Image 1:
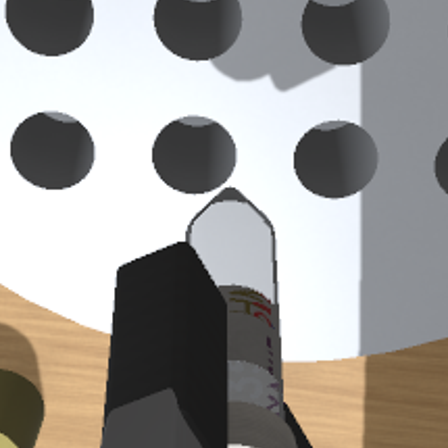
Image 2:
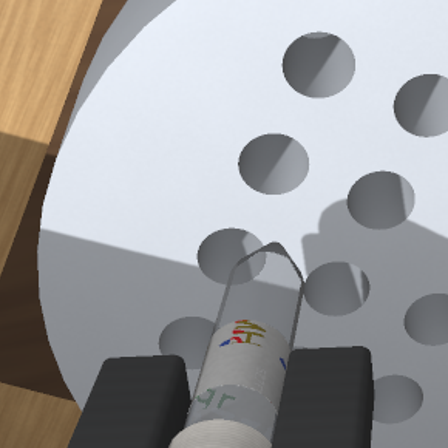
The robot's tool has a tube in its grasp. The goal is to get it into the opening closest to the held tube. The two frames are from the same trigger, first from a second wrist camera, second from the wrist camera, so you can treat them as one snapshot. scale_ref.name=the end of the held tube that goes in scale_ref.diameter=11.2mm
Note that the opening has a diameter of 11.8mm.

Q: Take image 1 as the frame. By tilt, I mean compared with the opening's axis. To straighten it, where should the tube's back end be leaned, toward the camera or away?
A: It should be leaned toward the camera.
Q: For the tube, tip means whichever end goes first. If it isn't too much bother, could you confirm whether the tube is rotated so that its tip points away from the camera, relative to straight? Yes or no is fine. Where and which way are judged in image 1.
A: No
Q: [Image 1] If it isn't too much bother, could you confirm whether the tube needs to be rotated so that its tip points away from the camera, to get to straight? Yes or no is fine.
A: Yes
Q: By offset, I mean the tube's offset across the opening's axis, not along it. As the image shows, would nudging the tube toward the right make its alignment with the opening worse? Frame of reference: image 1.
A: Yes
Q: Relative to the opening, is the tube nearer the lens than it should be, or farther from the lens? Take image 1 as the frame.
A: Nearer
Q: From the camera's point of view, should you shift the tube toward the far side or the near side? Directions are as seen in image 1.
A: The far side
